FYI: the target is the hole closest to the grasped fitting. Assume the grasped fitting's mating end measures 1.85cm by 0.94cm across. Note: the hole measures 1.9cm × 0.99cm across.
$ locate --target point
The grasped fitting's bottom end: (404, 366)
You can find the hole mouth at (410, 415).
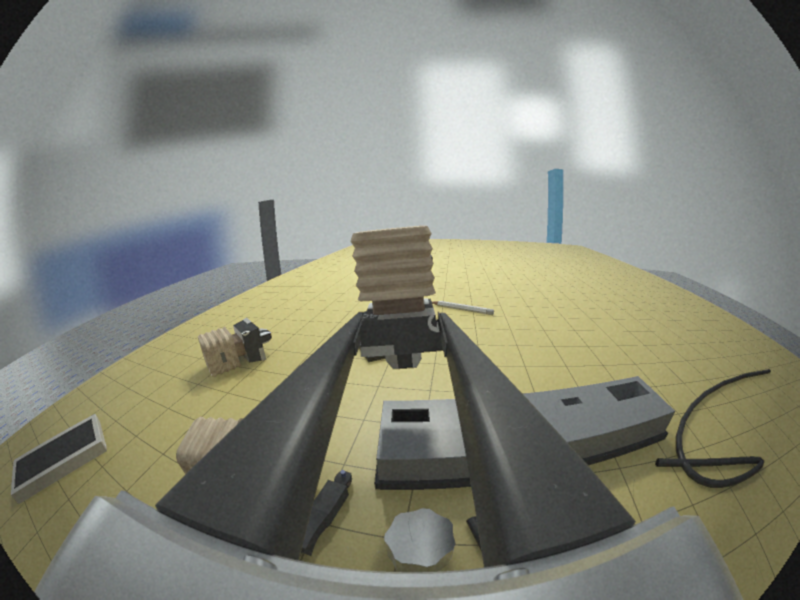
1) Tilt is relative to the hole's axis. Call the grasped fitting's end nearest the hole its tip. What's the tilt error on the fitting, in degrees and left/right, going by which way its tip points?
4° right

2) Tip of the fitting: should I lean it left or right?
Left.

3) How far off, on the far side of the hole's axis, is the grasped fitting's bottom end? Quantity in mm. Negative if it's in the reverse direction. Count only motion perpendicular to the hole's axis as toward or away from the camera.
11.7

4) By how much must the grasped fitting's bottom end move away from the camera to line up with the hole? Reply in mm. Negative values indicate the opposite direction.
-11.7

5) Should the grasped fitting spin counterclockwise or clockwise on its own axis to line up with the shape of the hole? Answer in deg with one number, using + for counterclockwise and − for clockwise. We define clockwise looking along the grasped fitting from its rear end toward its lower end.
0

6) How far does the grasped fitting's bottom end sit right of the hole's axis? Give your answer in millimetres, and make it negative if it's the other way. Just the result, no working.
-2.4

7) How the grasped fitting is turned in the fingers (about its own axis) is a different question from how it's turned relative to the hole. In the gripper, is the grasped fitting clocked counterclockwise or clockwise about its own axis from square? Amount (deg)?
0°

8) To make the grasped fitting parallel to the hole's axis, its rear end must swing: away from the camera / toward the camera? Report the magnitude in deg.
toward, 3°
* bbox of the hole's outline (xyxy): [392, 409, 428, 421]
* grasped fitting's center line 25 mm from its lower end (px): (400, 322)
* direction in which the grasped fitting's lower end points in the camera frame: [0.09, 0.96, 0.28]
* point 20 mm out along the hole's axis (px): (409, 386)
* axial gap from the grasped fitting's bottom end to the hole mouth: 25.0 mm
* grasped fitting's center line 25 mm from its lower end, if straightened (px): (403, 323)
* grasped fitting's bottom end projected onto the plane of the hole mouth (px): (405, 402)
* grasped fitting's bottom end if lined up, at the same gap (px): (409, 377)
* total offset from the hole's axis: 12.0 mm
